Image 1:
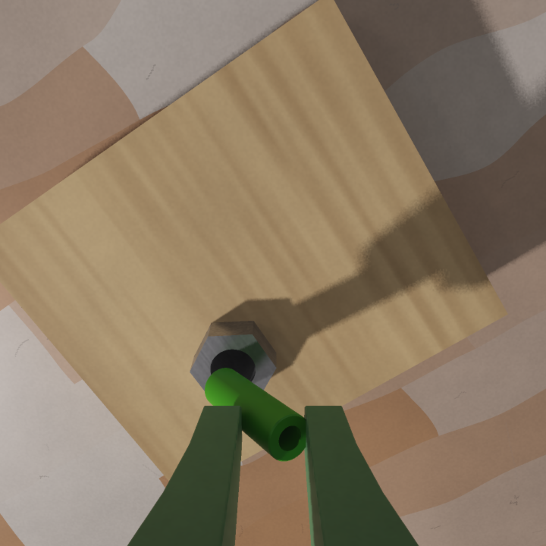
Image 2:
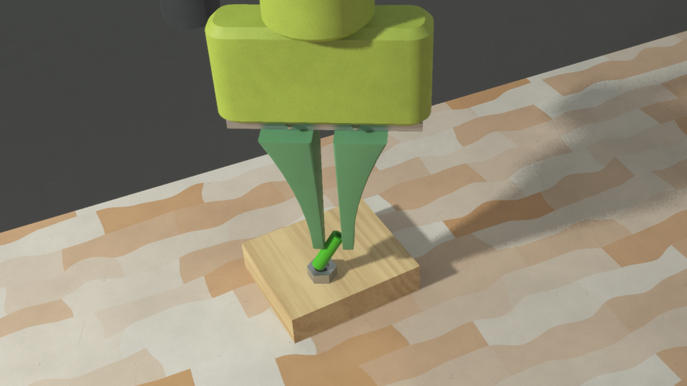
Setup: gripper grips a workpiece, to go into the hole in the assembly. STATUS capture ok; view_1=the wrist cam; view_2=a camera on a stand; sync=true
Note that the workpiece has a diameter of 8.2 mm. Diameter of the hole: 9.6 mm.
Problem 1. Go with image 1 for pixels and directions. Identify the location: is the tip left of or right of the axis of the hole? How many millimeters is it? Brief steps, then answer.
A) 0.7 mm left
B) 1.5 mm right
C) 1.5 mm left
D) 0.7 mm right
Tip at (223,387), hole at (232,369)
Gap along the axis ≈ 3.1 mm
Pushed straight in, it lands at (224,379)
Its miss has a component of 7.0 px left
Scale that way ≈ 4.72 px/mm
Offset = 7.0 / 4.72 = 1.5 mm
So: C

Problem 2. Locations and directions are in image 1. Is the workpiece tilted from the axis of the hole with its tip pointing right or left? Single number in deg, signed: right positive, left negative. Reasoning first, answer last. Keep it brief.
Tip at (223,387)
20 mm back along its center line: (270,423)
If it were straight, that would be at (213,446)
The difference has a component of 54.1 px right
At about 5.74 px/mm, that's 54.1 / 5.74 = 9.4 mm
Its rear end leans asin(9.4 / 20) = 28° that way, so its tip points left
So: -28

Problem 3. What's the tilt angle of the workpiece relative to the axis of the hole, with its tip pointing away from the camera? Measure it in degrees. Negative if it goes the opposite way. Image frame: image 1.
14

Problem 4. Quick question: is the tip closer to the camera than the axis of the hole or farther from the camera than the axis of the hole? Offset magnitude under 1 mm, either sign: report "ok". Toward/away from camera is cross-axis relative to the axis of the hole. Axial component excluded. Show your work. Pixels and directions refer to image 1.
Image 1: tip at (223,387), hole at (232,369)
Image 2: tip at (318,265), hole at (321,266)
Let g be the gap along the axis, d the offset away from image 1's camera, and s the offset to the right in image 1
s ≈ -1.5 mm
In image 1 it looks 3.8 mm out along the axis: 0.48 g + 0.88 d + 0.01 s = 3.8
In image 2 it looks 0.8 mm out along the axis: 0.7 g - 0.67 d - 0.23 s = 0.8
Solving: g = 3.2 mm, d = 2.6 mm
So: Farther

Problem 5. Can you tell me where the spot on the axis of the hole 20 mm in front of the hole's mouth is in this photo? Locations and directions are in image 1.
(225,424)

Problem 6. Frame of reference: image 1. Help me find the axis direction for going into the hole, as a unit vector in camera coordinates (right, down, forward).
[0.00, -0.31, 0.95]

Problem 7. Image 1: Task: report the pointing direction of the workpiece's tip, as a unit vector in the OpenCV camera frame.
[-0.50, -0.14, 0.85]

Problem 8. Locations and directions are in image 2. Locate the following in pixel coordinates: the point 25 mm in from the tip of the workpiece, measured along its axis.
(337,236)

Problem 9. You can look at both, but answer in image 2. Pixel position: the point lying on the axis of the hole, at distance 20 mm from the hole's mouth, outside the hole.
(319,242)

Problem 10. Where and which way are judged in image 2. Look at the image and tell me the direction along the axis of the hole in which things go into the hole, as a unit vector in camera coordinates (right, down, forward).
[0.04, 0.76, 0.65]

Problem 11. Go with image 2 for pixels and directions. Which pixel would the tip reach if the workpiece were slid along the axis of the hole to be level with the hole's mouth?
(318,268)

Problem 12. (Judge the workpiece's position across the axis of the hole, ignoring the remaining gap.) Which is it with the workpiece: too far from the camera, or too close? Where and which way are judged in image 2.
Too close to the camera, 2.0 mm.

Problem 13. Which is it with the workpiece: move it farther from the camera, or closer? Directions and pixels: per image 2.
Move it farther from the camera, 2.0 mm.

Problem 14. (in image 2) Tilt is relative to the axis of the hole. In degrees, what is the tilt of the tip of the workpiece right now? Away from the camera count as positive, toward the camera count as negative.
-3°

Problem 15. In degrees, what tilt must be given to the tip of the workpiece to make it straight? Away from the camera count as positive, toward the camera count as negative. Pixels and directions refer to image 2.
+3°
